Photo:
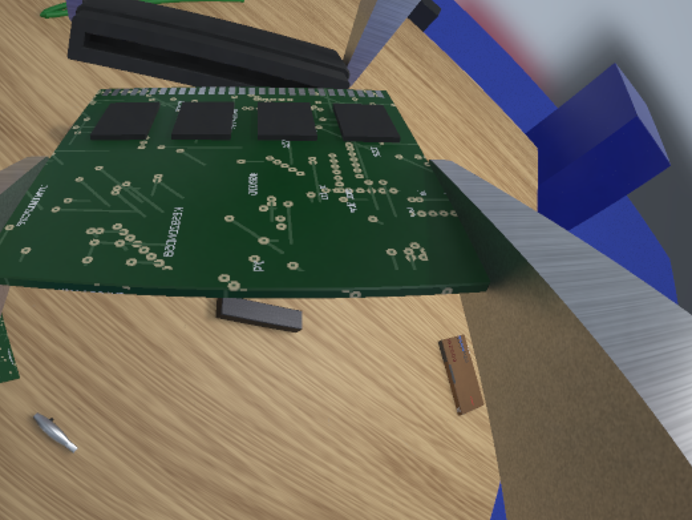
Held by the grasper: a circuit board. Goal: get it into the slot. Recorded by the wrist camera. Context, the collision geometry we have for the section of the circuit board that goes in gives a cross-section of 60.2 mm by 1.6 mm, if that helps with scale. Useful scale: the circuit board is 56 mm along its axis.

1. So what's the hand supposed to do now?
Twist the circuit board 15° clockwise, as seen from its back end. Shift the circuit board 8.0 mm left and 1.8 mm away from the camera. Then push it straight in.

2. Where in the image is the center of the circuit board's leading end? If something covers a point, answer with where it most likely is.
x=241, y=90

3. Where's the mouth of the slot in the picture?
x=207, y=67

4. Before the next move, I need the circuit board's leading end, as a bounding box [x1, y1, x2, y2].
[104, 88, 381, 97]

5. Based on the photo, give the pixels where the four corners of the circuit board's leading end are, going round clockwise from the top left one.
x=104, y=88, x=381, y=90, x=380, y=97, x=105, y=95

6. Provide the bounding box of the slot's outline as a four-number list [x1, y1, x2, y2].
[82, 33, 332, 105]

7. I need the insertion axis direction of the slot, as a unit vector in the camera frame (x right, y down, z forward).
[-0.03, -0.52, 0.85]

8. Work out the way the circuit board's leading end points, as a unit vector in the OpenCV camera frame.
[0.01, -0.54, 0.84]

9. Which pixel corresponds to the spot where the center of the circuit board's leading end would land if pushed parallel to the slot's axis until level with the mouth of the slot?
x=241, y=63

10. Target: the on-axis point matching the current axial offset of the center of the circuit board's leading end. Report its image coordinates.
x=202, y=95

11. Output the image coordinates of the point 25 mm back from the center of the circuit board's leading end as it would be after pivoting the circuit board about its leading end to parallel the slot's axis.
x=242, y=146
